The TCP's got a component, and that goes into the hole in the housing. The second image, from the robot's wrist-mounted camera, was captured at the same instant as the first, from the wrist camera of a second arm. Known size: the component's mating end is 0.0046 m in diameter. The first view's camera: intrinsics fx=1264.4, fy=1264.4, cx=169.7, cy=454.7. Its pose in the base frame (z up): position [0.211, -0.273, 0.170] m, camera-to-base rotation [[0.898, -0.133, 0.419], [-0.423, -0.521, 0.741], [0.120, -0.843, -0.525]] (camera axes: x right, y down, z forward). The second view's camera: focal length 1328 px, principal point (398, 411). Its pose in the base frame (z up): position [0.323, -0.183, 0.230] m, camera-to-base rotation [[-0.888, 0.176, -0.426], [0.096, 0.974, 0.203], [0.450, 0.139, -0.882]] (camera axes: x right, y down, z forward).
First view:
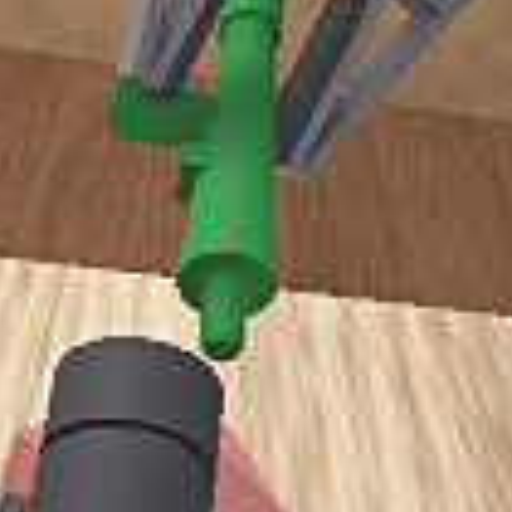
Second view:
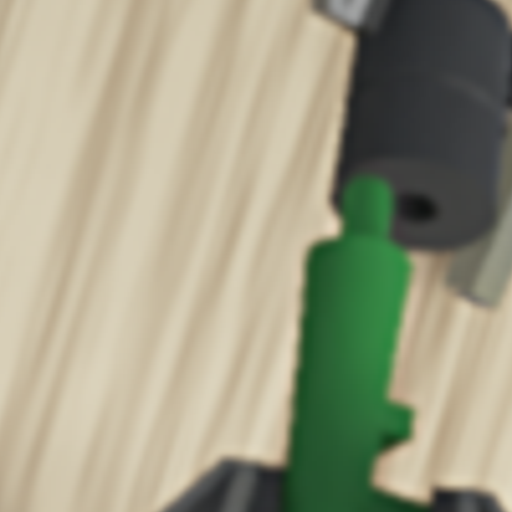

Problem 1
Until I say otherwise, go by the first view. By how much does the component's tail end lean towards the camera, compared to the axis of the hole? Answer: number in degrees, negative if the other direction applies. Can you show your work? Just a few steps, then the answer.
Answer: Tip at (220, 351)
50 mm back along its center line: (250, 23)
If it were straight, that would be at (257, 16)
The difference has a component of 7.5 px farther from the camera
At about 6.97 px/mm, that's 7.5 / 6.97 = 1.1 mm
Its tail end leans asin(1.1 / 50) = 1° that way, so its tip points closer to the camera
Answer: -1
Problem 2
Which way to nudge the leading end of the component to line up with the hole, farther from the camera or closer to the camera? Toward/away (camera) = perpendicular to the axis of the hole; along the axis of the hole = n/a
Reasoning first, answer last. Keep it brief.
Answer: The first view: tip at (220, 351), hole at (139, 389)
The second view: tip at (369, 186), hole at (412, 208)
Let g be the gap along the axis, d the offset away from the first view's camera, and s the offset to the right in the first view
s ≈ 7.5 mm
In the first view it looks 4.9 mm out along the axis: 0.82 g - 0.57 d + 0.02 s = 4.9
In the second view it looks -1.5 mm out along the axis: 0.84 g + 0.47 d - 0.28 s = -1.5
Solving: g = 3.0 mm, d = -4.0 mm
Answer: Farther
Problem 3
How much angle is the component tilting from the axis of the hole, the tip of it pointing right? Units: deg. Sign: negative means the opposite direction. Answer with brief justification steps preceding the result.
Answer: Tip at (220, 351)
50 mm back along its center line: (250, 23)
If it were straight, that would be at (257, 16)
The difference has a component of 6.3 px left
At about 8.4 px/mm, that's 6.3 / 8.4 = 0.8 mm
Its tail end leans asin(0.8 / 50) = 1° that way, so its tip points right
Answer: +1
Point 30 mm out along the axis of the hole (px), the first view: (171, 171)
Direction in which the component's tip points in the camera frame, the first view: [-0.09, 0.83, -0.55]
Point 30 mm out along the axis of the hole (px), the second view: (377, 483)
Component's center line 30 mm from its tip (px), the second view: (327, 481)
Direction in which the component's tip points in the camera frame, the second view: [0.11, -0.91, 0.39]
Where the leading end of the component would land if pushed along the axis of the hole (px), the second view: (373, 160)
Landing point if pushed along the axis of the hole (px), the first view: (218, 375)
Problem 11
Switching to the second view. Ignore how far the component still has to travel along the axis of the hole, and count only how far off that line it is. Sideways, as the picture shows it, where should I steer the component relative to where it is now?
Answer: Further right
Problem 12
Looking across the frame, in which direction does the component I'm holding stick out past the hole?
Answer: To the left.
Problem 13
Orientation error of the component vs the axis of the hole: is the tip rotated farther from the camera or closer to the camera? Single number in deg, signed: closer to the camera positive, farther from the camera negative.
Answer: +1
